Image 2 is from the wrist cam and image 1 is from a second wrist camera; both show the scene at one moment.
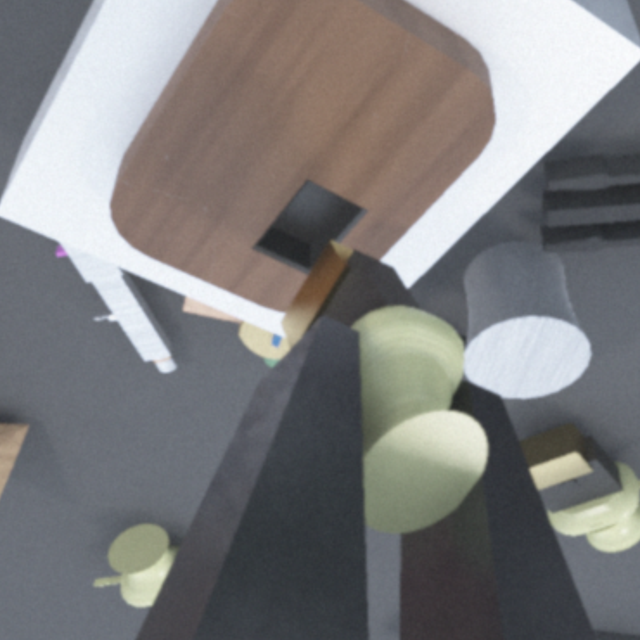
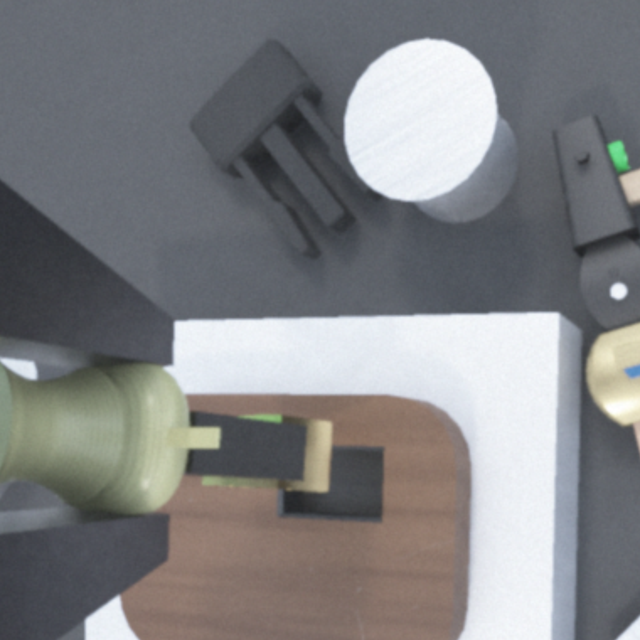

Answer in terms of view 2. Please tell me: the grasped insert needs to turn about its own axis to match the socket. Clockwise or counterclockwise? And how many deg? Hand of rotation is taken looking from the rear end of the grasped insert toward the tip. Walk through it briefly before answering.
Across its tip, its midline runs from (291, 488) to (296, 424)
Matched to the socket, that would run from (291, 488) to (296, 424)
So it's rolled about 0°
=> 0°
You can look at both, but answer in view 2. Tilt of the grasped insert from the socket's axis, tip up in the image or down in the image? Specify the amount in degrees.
5° down
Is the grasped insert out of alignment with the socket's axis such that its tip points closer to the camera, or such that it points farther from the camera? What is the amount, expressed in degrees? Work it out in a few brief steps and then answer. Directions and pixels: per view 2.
If it were straight, the grasped insert would be seen about 27° from end-on
It's seen about 49° from end-on
Its rear end leans 49 - 27 = 22° farther from the camera, so its tip points closer to the camera
=> 22° closer
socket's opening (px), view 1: (308, 230)
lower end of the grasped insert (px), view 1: (329, 290)
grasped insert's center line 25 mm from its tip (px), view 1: (366, 366)
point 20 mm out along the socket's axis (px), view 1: (305, 308)
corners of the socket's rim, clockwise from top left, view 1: (308, 183), (363, 211), (309, 272), (256, 248)
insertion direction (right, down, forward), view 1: [0.00, -0.74, 0.67]
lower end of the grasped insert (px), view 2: (294, 456)
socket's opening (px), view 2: (329, 482)
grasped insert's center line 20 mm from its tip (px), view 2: (190, 446)
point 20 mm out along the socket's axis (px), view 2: (275, 486)
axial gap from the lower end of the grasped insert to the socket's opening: 13.4 mm
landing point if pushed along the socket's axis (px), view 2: (328, 456)
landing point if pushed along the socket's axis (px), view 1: (330, 239)
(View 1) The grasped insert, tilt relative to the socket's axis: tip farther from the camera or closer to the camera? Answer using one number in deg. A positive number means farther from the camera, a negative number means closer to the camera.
17
